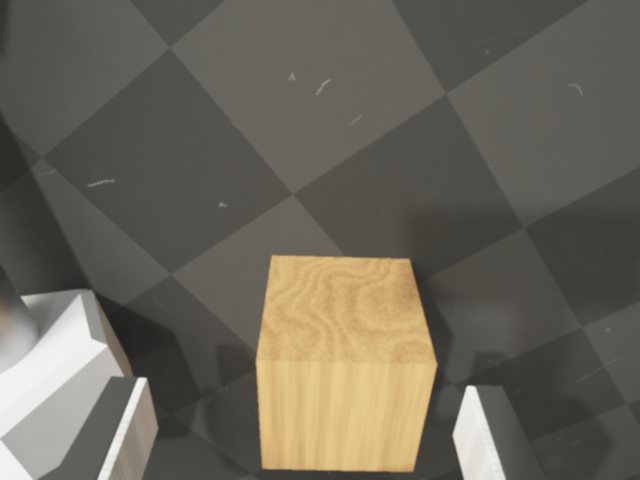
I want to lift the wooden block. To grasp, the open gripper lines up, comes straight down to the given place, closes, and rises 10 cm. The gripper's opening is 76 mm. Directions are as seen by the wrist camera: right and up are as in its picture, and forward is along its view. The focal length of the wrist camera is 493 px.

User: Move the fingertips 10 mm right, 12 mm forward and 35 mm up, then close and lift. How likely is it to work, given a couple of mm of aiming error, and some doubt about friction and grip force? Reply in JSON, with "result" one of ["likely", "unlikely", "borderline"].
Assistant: {"result": "borderline"}

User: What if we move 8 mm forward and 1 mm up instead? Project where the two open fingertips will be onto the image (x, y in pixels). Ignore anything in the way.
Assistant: (164, 387) and (450, 394)
